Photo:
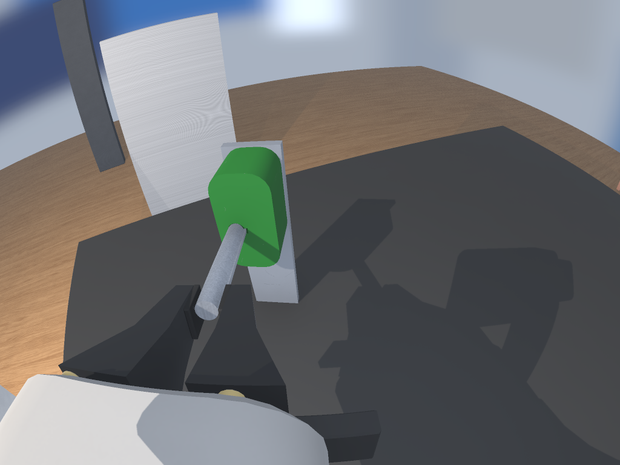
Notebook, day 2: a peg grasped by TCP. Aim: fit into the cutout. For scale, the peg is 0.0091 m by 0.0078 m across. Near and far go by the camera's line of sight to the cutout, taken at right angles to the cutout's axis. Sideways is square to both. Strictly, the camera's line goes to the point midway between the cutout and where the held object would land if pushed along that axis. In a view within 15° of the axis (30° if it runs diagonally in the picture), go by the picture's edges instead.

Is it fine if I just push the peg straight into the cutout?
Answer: Not yet. Tilt the peg's rear end 17.5° away from the camera, pivoting on its tip. Shift the peg 0.8 mm away from the camera. Then guide it straight in.
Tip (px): (235, 230)
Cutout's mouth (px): (236, 230)
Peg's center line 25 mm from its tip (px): (226, 255)
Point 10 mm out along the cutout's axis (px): (231, 244)
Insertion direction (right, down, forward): [0.09, -0.64, 0.76]
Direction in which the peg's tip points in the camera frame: [-0.04, -0.41, 0.91]
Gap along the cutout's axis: 1.3 mm
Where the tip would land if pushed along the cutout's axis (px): (236, 229)
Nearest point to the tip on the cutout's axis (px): (236, 232)
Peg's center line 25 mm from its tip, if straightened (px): (221, 267)
